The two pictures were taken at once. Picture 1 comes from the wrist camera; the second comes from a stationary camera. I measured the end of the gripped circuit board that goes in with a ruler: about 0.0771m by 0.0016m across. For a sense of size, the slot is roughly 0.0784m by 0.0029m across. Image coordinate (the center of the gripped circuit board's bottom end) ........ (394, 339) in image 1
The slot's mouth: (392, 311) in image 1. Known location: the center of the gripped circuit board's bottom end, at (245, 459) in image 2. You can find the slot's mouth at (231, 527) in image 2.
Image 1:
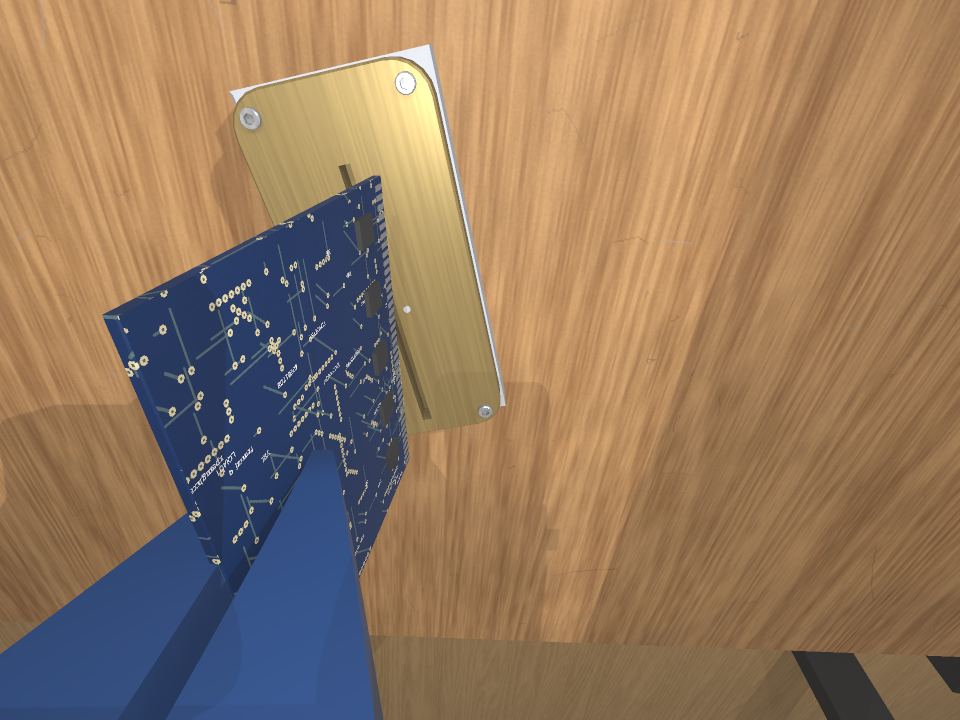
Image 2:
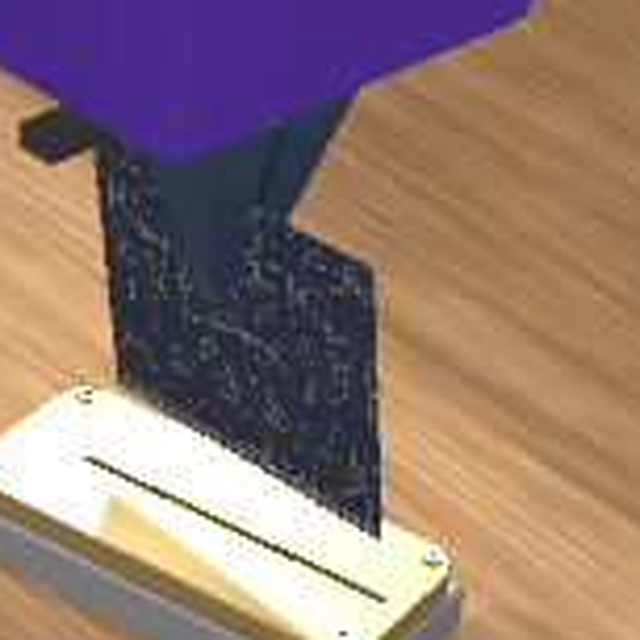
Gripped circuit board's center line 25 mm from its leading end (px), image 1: (356, 395)
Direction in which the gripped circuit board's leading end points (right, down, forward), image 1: [0.16, -0.50, 0.85]
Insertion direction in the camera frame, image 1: [-0.01, -0.54, 0.84]
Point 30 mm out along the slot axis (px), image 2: (244, 413)

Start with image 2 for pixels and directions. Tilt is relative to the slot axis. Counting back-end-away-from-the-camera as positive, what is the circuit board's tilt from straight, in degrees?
-5.7 degrees

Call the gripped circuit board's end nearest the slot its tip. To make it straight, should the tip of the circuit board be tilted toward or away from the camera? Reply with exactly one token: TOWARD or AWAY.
TOWARD
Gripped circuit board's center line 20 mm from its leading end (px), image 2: (240, 386)
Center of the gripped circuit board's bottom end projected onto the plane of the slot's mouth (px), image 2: (238, 520)
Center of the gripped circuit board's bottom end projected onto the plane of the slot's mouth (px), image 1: (402, 309)

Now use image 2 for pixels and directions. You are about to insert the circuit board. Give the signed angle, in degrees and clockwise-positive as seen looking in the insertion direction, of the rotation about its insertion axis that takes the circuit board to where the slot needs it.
-10.6°

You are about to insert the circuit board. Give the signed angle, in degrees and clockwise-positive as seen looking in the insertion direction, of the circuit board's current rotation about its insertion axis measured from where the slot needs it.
+10.6°
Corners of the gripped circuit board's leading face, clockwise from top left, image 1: (374, 183), (381, 183), (409, 453), (403, 453)
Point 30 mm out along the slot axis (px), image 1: (373, 372)

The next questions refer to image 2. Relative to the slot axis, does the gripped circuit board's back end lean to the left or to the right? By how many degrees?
8.1 degrees left

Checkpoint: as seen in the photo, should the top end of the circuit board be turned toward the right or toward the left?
right

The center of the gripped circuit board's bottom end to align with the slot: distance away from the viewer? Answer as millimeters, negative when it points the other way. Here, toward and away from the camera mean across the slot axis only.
-3
